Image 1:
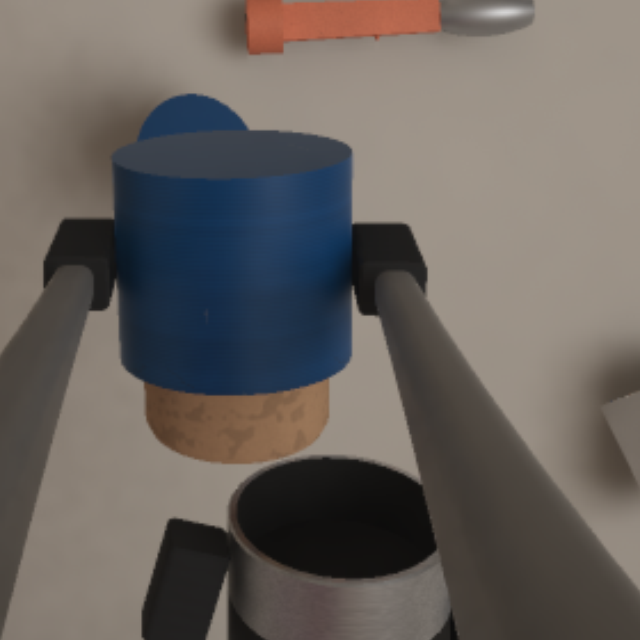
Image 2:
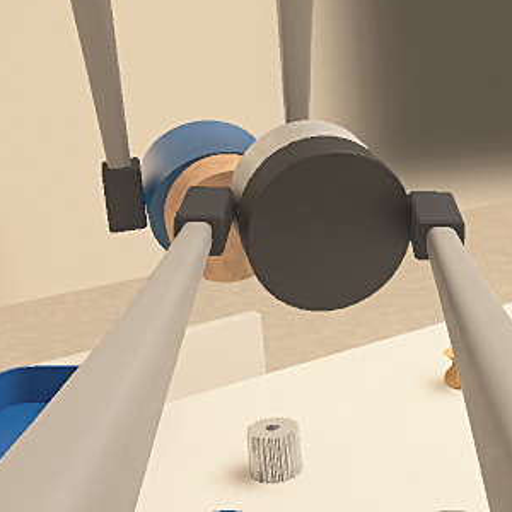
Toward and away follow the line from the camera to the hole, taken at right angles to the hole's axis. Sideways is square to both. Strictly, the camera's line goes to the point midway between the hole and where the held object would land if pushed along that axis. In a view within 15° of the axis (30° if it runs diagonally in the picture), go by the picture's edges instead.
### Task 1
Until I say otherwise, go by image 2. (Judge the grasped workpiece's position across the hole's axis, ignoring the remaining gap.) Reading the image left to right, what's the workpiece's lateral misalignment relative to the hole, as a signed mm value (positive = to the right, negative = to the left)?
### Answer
-18.9 mm
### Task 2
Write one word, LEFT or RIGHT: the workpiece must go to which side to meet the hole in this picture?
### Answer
RIGHT
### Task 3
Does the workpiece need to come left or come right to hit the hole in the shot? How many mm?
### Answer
Right, 18.9 mm
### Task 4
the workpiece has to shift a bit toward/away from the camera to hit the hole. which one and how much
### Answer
toward, 3.3 mm
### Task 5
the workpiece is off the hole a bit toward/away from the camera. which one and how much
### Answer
away, 3.3 mm
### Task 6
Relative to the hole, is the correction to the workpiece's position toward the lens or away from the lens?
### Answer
Toward the lens
